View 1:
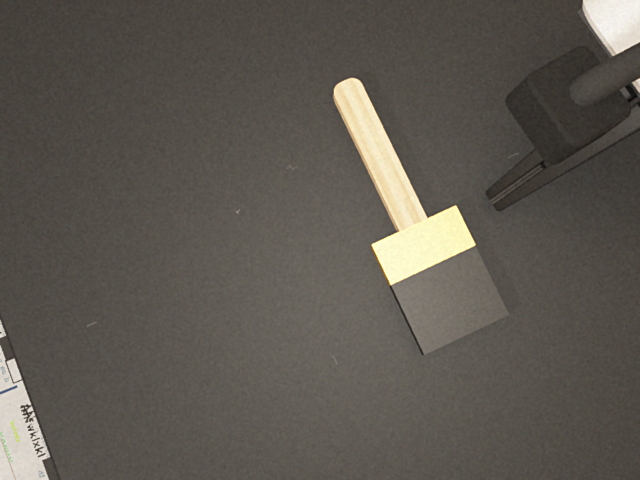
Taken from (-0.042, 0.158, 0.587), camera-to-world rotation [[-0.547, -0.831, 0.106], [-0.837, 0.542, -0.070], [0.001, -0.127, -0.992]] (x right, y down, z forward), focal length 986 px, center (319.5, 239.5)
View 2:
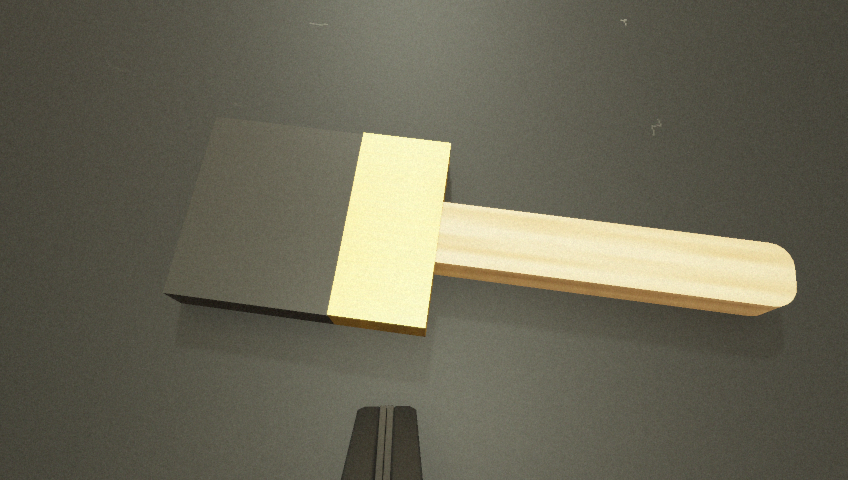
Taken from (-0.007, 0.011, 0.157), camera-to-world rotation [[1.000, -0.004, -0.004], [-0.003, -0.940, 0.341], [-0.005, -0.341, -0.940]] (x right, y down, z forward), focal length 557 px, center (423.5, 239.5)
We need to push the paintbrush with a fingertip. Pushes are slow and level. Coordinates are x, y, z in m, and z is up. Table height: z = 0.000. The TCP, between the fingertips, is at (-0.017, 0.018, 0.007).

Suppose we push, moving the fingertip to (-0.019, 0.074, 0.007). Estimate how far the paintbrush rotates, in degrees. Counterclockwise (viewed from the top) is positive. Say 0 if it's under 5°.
-16

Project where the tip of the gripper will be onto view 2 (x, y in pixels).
(384, 210)

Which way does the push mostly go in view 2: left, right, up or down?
up

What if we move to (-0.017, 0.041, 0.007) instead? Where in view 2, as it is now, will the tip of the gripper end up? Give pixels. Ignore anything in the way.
(389, 323)
